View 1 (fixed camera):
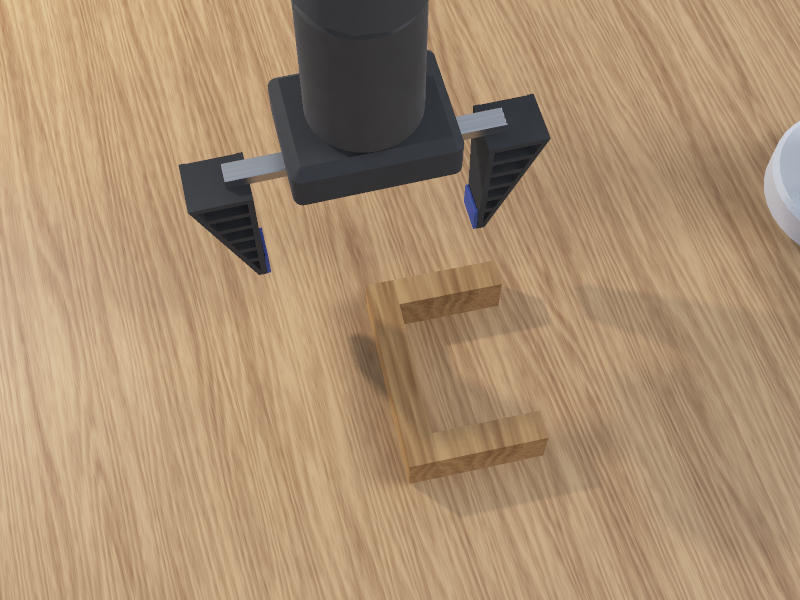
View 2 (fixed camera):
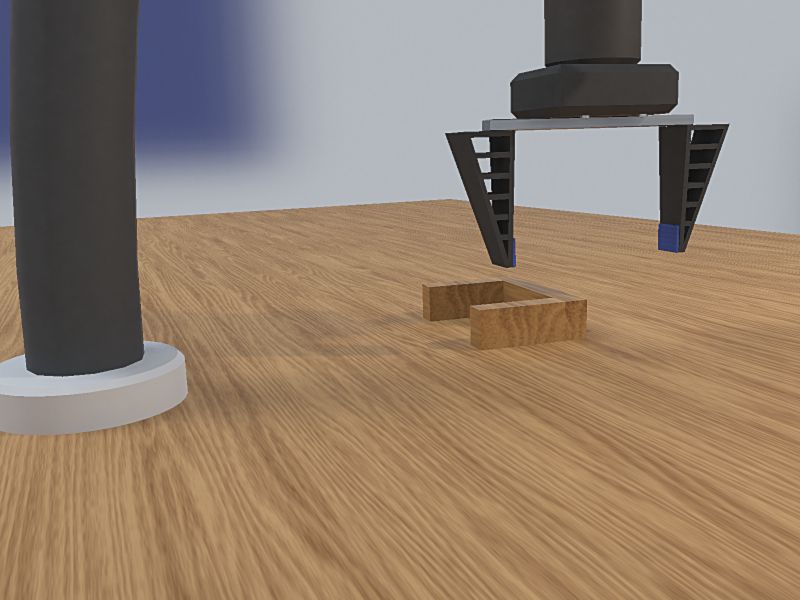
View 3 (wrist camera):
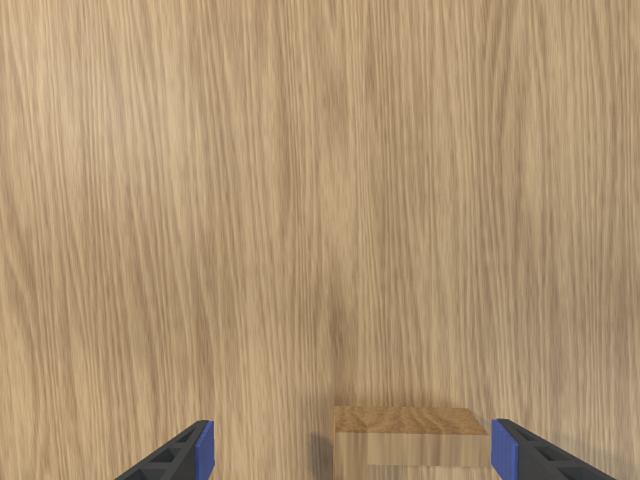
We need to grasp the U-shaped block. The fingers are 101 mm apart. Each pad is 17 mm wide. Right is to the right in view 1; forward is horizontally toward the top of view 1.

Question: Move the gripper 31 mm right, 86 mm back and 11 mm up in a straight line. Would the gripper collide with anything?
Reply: No
